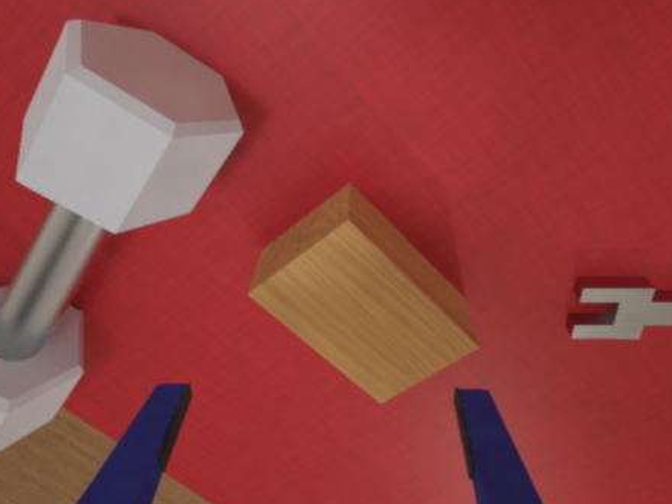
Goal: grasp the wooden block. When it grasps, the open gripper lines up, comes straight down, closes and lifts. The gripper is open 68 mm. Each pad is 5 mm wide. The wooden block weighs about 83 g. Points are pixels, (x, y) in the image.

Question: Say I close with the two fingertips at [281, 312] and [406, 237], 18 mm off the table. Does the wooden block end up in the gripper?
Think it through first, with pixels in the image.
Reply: Way in: clear.
The fingers overlap it by 11 mm from their tips.
Width at the pads: 54 mm
Once gripped, the pads press on it head-on.
Weight: about 83 g
Center of mass: [365, 296], 17 mm horizontally from the middle of where it's gripped
The pads can hold that.
Answer: Yes.
